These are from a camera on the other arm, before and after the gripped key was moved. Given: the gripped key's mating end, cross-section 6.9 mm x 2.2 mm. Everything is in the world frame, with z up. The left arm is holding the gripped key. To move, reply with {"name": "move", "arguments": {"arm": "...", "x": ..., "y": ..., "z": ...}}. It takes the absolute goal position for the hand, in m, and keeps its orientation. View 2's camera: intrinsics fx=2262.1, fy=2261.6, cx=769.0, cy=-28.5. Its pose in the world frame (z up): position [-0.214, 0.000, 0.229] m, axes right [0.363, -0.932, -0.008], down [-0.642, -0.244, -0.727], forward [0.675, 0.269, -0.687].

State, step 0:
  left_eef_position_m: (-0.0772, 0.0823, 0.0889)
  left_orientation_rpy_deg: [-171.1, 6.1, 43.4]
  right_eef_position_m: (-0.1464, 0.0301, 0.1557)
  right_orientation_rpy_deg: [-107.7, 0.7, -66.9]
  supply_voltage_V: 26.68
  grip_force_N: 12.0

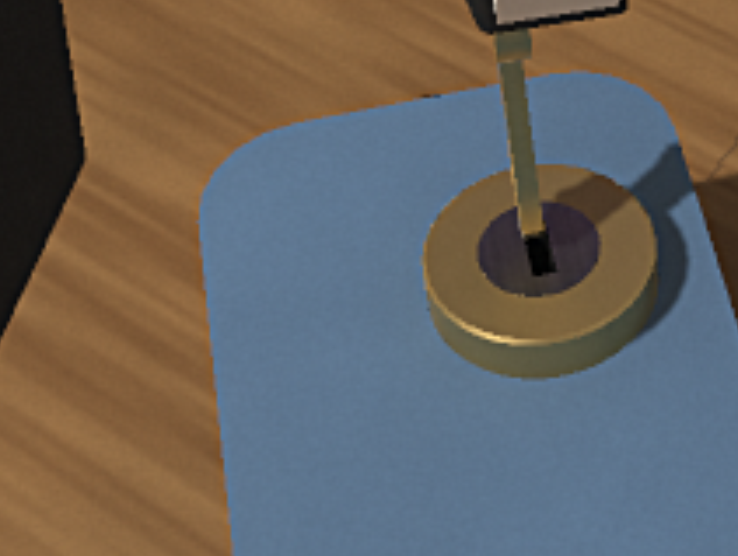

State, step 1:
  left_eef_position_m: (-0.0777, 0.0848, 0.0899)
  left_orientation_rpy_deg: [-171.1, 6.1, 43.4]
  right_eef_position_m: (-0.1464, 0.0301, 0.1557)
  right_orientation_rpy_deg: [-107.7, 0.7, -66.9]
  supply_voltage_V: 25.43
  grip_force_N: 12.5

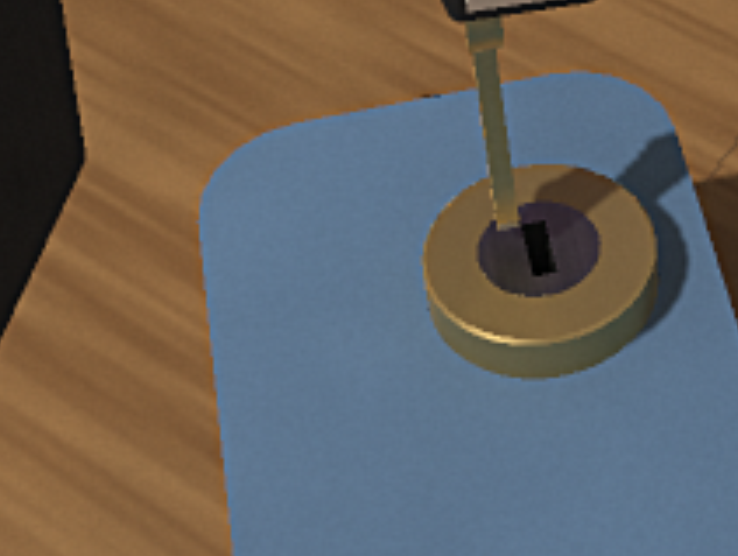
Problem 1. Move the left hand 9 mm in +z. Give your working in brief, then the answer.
Now at (-0.0777, 0.0848, 0.0899)
Move by (0.0000, 0.0000, 0.0090)
x: -0.0777 + 0.0000 = -0.0777
y: 0.0848 + 0.0000 = 0.0848
z: 0.0899 + 0.0090 = 0.0989
=> {"name": "move", "arguments": {"arm": "left", "x": -0.0777, "y": 0.0848, "z": 0.0989}}
